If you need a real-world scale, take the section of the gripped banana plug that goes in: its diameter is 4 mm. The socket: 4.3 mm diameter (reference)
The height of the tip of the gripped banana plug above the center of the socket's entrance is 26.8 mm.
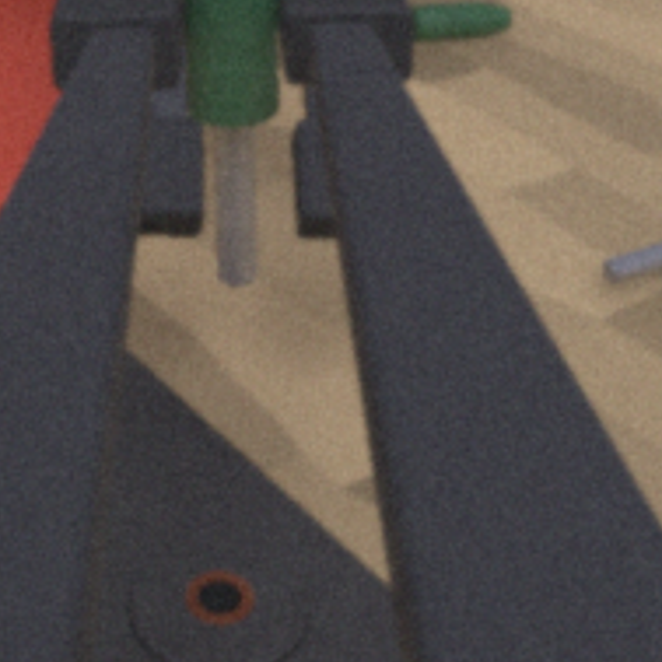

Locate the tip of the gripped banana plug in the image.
(237, 280)

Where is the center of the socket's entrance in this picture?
(219, 597)

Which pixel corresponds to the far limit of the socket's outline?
(220, 580)

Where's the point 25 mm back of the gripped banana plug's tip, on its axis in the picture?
(231, 37)

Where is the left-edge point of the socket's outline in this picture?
(196, 596)

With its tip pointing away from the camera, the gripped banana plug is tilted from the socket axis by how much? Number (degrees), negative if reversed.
-1

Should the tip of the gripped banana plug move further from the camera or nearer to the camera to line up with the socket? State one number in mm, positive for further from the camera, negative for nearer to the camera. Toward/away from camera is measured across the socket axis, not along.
-11.4

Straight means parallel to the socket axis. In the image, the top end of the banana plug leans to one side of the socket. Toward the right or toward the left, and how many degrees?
Toward the left, 4°
